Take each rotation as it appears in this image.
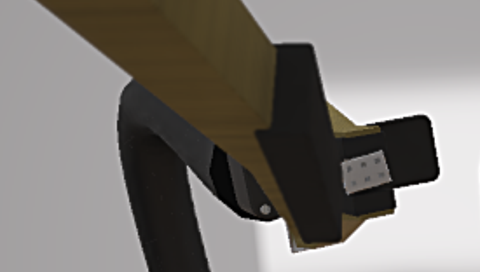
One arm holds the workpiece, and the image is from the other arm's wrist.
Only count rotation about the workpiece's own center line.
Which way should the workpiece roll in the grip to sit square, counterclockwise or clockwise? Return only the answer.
Clockwise
